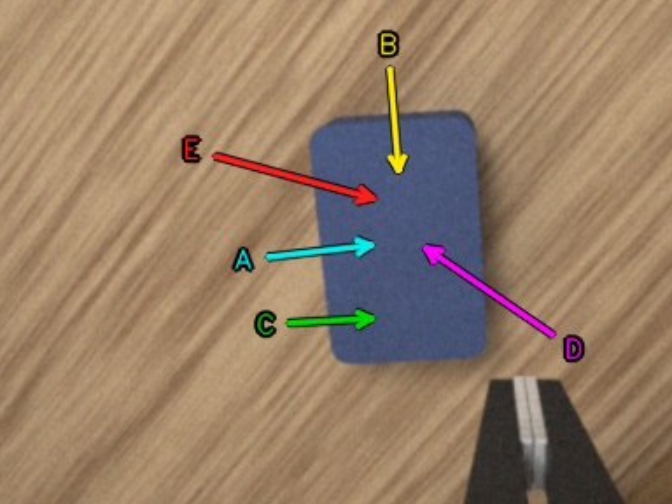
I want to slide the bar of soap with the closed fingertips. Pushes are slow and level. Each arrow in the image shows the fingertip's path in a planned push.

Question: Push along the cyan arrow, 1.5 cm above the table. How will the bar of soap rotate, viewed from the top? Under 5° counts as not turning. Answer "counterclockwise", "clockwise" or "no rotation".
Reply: no rotation
